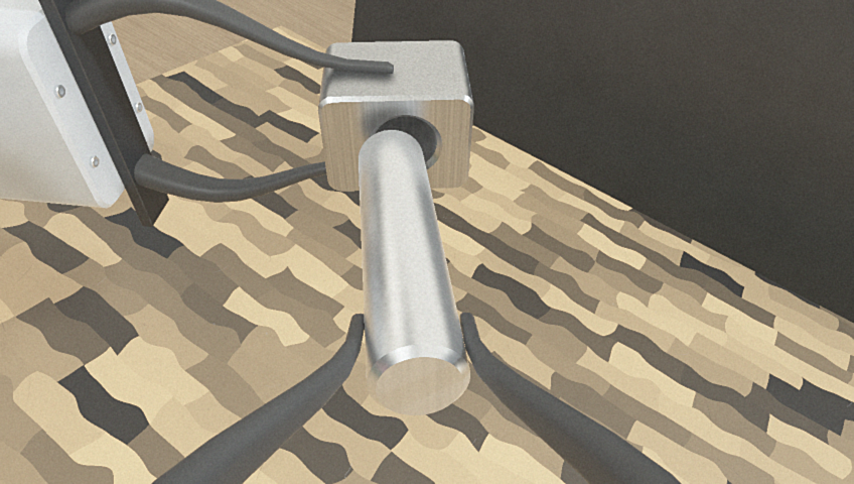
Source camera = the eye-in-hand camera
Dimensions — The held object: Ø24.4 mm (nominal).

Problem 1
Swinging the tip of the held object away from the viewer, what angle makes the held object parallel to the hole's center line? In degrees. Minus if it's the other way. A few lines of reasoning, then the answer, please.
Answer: If it were straight, the held object would be seen about 38° from end-on
It's seen about 29° from end-on
Its tail end leans 38 - 29 = 9° toward the viewer, so its tip points away from the viewer
Answer: -9
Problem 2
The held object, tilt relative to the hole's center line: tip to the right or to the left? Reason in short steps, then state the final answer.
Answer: Tip at [390, 157]
50 mm back along its center line: [400, 234]
If it were straight, that would be at [392, 254]
The difference has a component of 9.0 px to the right
At about 3.18 px/mm, that's 9.0 / 3.18 = 2.8 mm
Its tail end leans asin(2.8 / 50) = 3° that way, so its tip points to the left
Answer: Left
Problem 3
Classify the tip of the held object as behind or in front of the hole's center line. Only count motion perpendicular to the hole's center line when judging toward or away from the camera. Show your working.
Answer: Tip at [390, 157], hole at [405, 146]
Gap along the axis ≈ 8.5 mm
Pushed straight in, it lands at [390, 143]
Its miss has a component of 3.5 px toward the viewer
Scale that way ≈ 2.1 px/mm
Offset = 3.5 / 2.1 = 1.7 mm
Answer: In front
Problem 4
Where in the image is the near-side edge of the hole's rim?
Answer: [404, 119]
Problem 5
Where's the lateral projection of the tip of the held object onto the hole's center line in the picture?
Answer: [405, 160]
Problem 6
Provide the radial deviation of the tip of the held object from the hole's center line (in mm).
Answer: 5.9 mm
